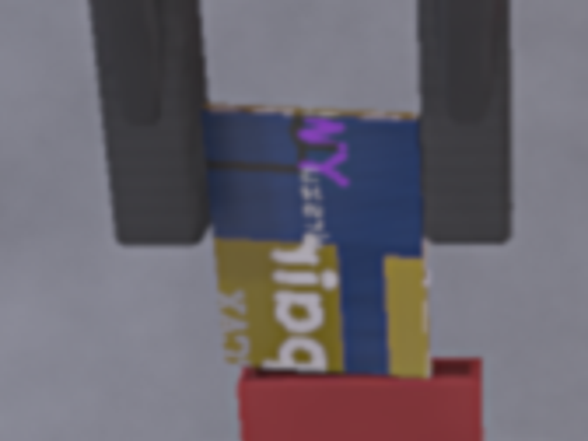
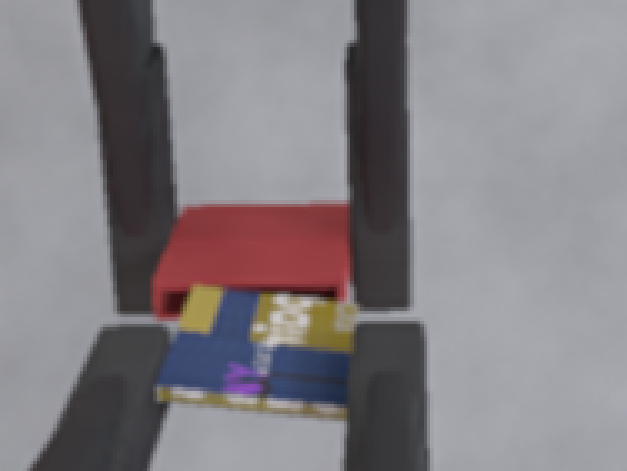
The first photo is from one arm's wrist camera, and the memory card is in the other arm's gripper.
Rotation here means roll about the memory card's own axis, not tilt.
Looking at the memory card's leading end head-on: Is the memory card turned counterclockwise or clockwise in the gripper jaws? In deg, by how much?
Counterclockwise, 7.9°

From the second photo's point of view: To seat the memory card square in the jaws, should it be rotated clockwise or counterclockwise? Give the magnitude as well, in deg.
Counterclockwise, 7.9°

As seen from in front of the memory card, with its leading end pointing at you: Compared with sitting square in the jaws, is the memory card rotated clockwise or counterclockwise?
Counterclockwise

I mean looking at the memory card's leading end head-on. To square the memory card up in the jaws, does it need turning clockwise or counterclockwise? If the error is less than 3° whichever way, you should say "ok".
Clockwise
